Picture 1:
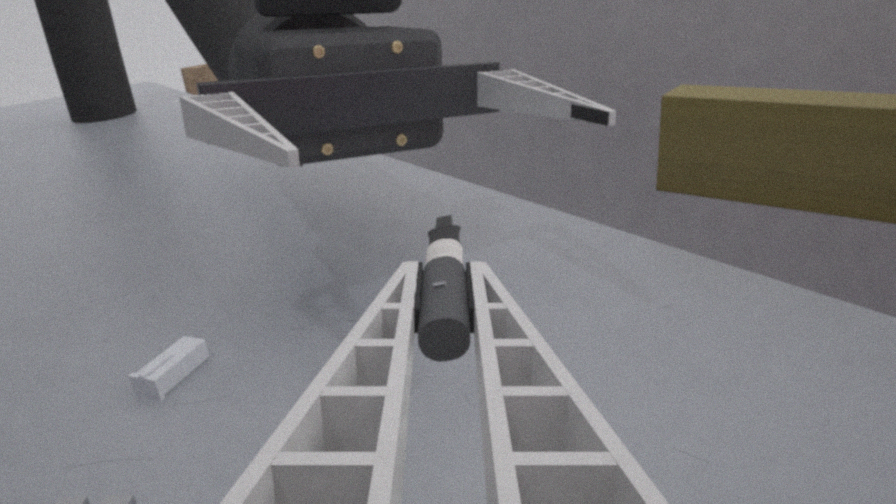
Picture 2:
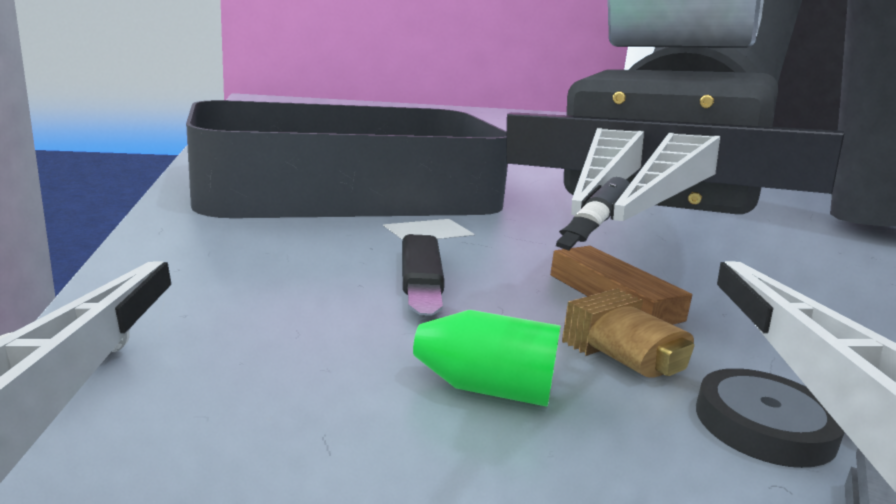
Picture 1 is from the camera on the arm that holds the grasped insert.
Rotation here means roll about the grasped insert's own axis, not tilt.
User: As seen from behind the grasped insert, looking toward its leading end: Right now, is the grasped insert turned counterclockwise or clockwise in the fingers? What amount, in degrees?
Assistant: Counterclockwise, 11.4°
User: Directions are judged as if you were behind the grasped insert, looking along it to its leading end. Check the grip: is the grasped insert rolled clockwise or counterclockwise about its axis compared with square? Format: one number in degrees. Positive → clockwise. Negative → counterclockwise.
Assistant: -11.4
